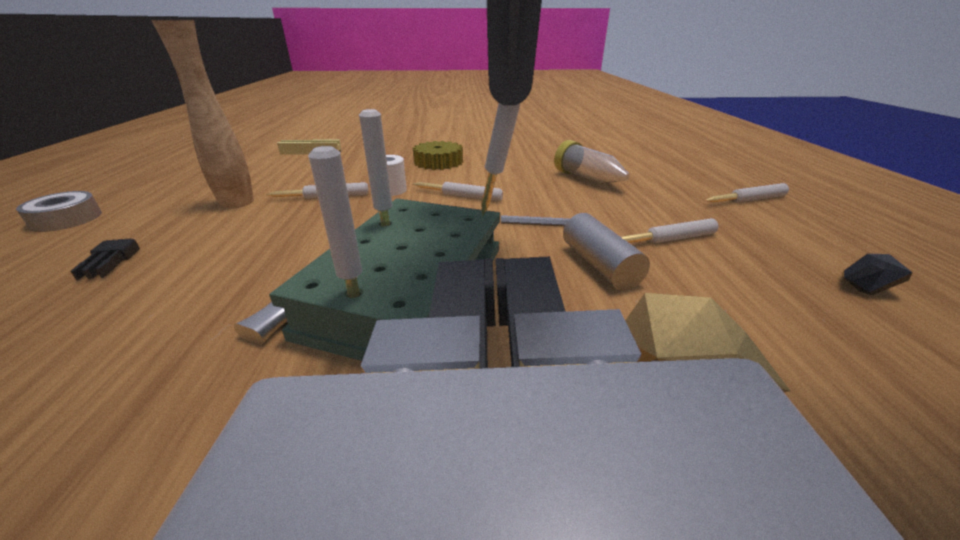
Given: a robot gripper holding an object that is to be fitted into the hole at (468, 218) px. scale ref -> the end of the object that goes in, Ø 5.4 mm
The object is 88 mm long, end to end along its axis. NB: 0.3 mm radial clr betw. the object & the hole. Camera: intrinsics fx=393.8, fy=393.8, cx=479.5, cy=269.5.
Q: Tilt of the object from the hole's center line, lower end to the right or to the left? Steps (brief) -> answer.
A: Lower end at [482, 215]
50 mm back along its center line: [500, 142]
If it were straight, that would be at [482, 135]
The difference has a component of 16.8 px to the right
At about 1.76 px/mm, that's 16.8 / 1.76 = 9.5 mm
Its tail end leans asin(9.5 / 50) = 11° that way, so its lower end points to the left
So: Left
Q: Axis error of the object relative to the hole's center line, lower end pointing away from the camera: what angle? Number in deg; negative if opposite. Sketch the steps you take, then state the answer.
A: If it were straight, the object would be seen about 66° from end-on
It's seen about 57° from end-on
Its tail end leans 66 - 57 = 9° nearer to the camera, so its lower end points further from the camera
So: +9
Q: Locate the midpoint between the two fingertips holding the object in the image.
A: [509, 99]
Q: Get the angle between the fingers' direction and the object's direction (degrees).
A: 12
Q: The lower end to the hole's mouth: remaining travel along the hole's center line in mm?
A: 1.0 mm
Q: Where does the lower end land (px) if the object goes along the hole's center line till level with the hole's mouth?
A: [482, 217]
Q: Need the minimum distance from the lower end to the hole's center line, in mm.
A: 9.1
